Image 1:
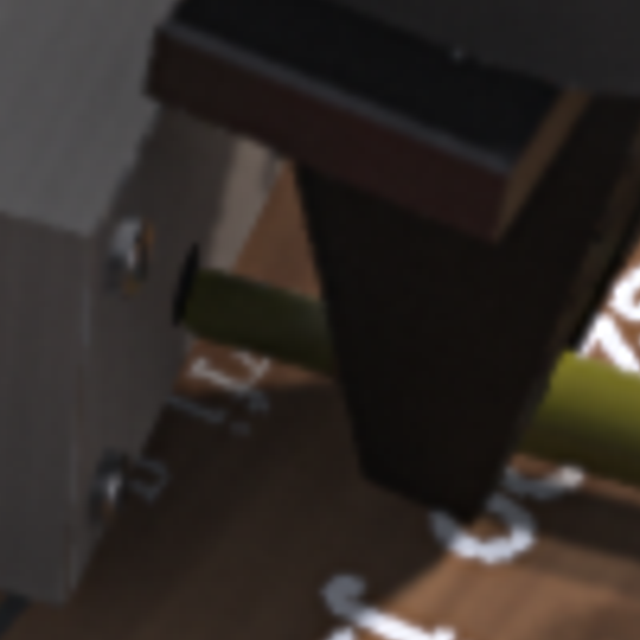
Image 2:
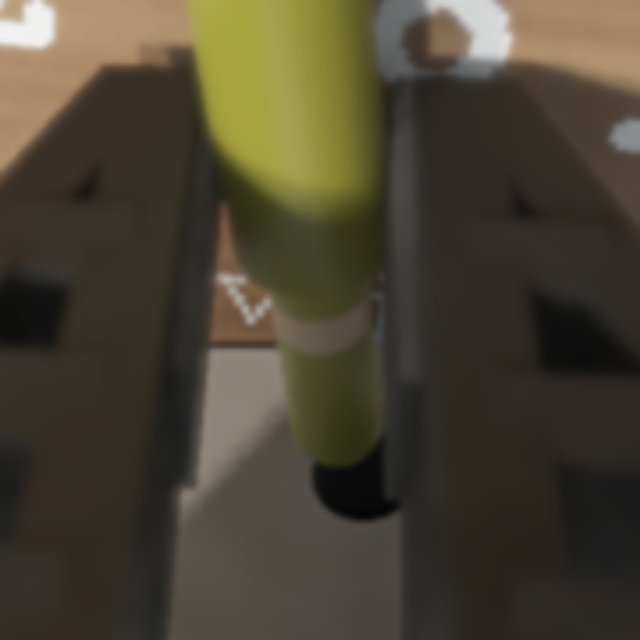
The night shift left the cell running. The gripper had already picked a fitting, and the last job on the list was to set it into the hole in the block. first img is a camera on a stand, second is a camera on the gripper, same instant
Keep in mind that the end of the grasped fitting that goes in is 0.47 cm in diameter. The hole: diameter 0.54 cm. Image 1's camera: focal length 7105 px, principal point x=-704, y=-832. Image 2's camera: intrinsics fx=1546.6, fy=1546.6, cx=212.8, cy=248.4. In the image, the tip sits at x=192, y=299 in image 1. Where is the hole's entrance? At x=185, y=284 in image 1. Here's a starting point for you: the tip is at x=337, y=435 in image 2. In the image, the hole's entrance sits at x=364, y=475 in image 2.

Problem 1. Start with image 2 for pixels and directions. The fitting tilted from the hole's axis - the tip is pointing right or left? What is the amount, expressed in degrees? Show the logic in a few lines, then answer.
Tip at x=337, y=435
20 mm back along its center line: x=302, y=169
If it were straight, that would be at x=307, y=178
The difference has a component of 3.3 px left
At about 23.27 px/mm, that's 3.3 / 23.27 = 0.1 mm
Its back end leans asin(0.1 / 20) = 0° that way
So: 0°

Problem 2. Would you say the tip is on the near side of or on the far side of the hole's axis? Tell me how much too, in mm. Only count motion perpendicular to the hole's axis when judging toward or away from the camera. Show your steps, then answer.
Image 2: tip at x=337, y=435, hole at x=364, y=475
Image 1: tip at x=192, y=299, hole at x=185, y=284
Let g be the gap along the axis, d the offset away from image 2's camera, and s the offset to the right in image 2
s ≈ -1.1 mm
In image 2 it looks 2.2 mm out along the axis: 0.53 g + 0.85 d + 0.01 s = 2.2
In image 1 it looks 0.7 mm out along the axis: 0.98 g + 0.14 d - 0.13 s = 0.7
Solving: g = 0.2 mm, d = 2.5 mm
So: 2.5 mm to the far side

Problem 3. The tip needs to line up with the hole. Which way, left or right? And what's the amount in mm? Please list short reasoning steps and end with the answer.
Tip at x=337, y=435, hole at x=364, y=475
Gap along the axis ≈ 0.2 mm
Pushed straight in, it lands at x=338, y=437
Its miss has a component of 21.9 px left
Scale that way ≈ 19.2 px/mm
Offset = 21.9 / 19.2 = 1.1 mm
So: 1.1 mm right

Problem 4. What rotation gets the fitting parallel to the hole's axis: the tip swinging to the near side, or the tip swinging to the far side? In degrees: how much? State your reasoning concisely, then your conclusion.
If it were straight, the fitting would be seen about 33° from end-on
It's seen about 35° from end-on
Its back end leans 35 - 33 = 2° to the far side, so its tip points to the near side
So: 2° to the far side
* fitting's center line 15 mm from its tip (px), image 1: x=417, y=365
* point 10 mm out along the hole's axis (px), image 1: x=336, y=326
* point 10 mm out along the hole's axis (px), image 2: x=352, y=361
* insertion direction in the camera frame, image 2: [0.13, 0.64, 0.76]
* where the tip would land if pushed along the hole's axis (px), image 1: x=190, y=298
